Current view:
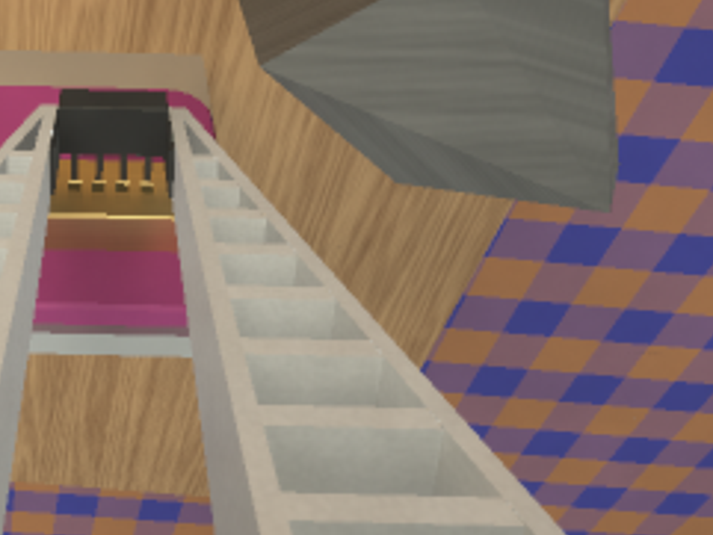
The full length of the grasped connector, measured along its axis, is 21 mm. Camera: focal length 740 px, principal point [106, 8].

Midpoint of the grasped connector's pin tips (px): [111, 178]
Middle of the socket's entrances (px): [111, 186]
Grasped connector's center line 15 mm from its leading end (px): [112, 122]
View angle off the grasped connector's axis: 46.4 degrees
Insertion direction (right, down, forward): [-0.02, 0.86, 0.51]
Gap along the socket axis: 1.5 mm
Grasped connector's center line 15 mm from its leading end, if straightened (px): [112, 122]
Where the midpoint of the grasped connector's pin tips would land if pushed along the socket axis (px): [110, 183]
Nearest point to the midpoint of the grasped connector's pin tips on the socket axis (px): [111, 181]

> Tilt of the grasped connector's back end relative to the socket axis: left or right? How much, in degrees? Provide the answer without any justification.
Right, 0.2 degrees

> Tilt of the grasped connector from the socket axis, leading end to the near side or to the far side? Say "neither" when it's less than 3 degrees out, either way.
neither
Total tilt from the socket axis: 0.2 degrees
